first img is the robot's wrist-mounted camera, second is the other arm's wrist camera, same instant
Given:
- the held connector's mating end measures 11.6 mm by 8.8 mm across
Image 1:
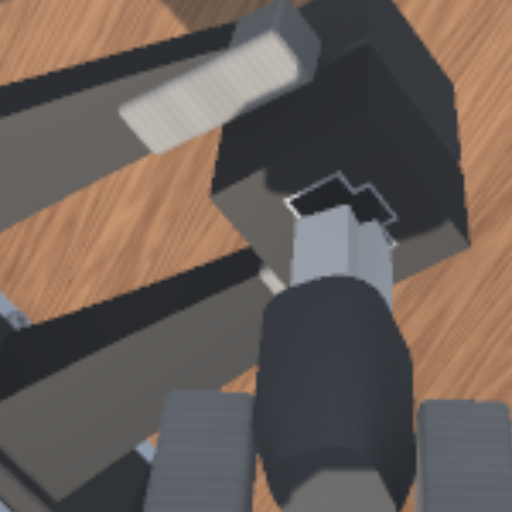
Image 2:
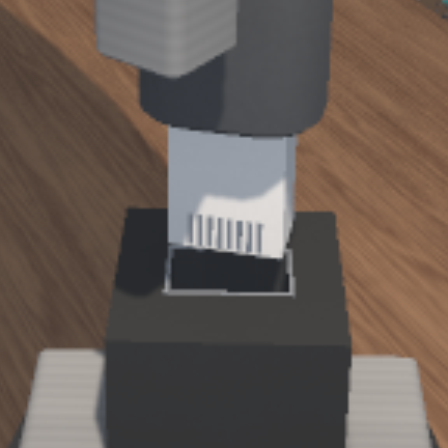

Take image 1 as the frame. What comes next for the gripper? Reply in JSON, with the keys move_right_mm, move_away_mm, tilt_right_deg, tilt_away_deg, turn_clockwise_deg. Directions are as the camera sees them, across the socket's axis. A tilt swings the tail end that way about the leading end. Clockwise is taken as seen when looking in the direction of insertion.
{"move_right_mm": 0.0, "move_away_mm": -0.1, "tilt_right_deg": 0, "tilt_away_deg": 0, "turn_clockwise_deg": -12}
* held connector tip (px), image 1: [340, 247]
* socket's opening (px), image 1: [341, 222]
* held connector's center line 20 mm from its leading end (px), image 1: [336, 372]
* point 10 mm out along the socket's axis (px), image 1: [338, 278]
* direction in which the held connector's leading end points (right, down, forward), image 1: [0.00, -0.43, 0.90]
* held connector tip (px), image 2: [231, 234]
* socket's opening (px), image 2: [229, 270]
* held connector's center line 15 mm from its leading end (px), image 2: [234, 102]
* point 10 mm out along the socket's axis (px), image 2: [231, 186]
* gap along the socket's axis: 4.4 mm
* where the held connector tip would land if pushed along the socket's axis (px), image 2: [230, 270]
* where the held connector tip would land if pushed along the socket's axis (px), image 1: [341, 223]
